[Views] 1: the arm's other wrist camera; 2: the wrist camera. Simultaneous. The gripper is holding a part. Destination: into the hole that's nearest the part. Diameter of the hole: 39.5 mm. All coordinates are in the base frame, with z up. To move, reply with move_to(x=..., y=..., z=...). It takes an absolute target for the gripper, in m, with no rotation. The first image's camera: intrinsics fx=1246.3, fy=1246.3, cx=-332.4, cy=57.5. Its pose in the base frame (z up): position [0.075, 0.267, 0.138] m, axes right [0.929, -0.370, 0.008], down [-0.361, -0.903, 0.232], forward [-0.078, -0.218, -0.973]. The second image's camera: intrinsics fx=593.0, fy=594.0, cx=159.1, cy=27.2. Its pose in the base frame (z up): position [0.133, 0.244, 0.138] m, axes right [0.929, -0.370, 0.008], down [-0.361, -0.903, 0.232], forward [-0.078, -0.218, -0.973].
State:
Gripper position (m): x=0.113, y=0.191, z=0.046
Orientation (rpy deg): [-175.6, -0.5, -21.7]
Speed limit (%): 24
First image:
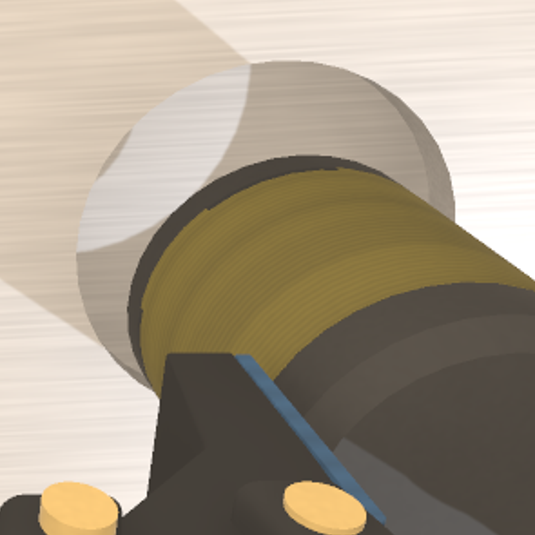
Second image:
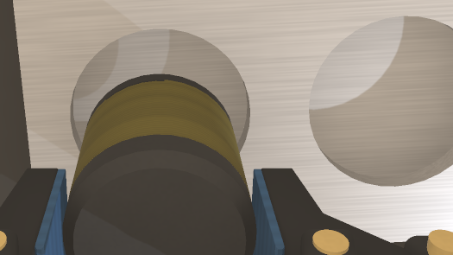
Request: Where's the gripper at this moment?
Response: x=0.113, y=0.191, z=0.046
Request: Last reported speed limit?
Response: 24%
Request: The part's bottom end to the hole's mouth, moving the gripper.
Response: move_to(x=0.115, y=0.194, z=0.043)
